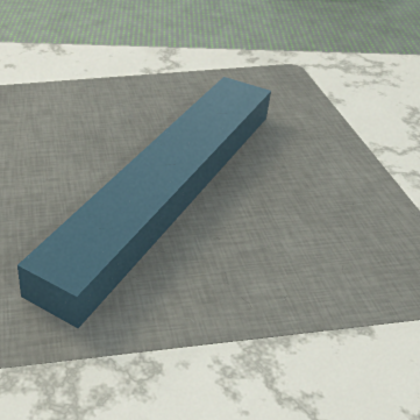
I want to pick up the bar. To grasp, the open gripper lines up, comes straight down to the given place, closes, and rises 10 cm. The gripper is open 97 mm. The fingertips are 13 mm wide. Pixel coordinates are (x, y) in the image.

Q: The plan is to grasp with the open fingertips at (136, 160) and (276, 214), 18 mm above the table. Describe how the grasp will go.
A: It's held firmly, and lifts cleanly.
